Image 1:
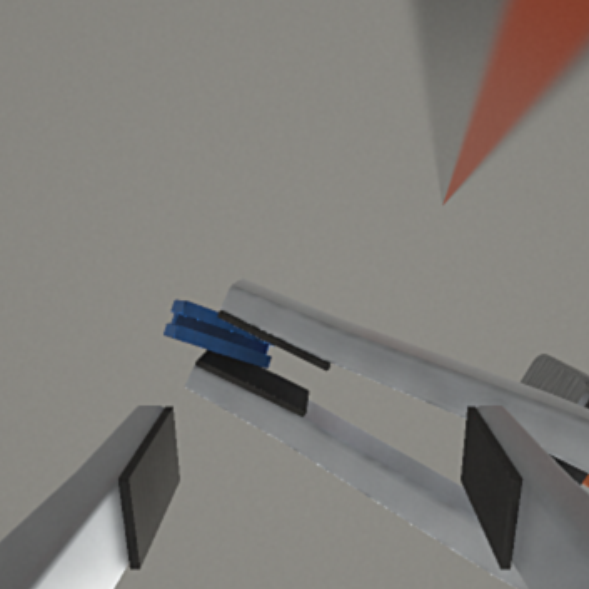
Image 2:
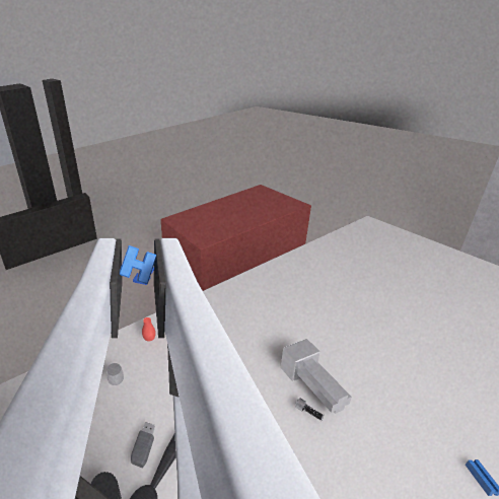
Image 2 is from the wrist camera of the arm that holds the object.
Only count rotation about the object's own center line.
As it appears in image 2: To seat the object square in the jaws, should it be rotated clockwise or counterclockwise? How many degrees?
19° counterclockwise
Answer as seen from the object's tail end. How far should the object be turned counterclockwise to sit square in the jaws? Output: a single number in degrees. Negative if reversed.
19
